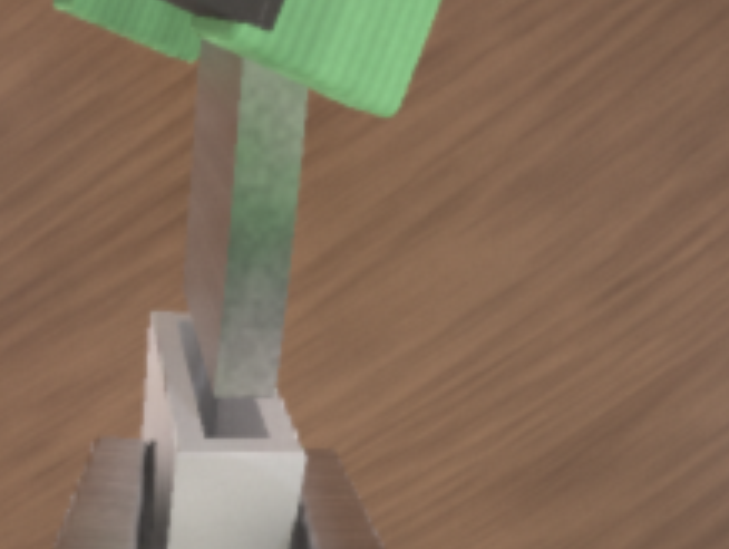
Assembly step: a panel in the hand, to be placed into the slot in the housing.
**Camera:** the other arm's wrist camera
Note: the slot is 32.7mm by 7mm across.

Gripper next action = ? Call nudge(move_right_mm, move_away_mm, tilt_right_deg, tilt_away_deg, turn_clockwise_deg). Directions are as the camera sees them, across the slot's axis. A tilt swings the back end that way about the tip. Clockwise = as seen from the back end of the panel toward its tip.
nudge(-0.2, 0.0, 0, 0, 0)
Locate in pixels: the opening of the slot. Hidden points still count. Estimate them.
(217, 371)
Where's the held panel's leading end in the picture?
(222, 337)
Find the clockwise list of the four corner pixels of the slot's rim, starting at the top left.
(175, 319), (226, 321), (270, 438), (204, 437)
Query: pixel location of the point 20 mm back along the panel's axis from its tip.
(237, 170)
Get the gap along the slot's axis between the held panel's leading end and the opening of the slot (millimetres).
4
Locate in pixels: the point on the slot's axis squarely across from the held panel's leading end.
(220, 337)
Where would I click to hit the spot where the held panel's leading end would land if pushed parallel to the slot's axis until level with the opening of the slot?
(219, 371)
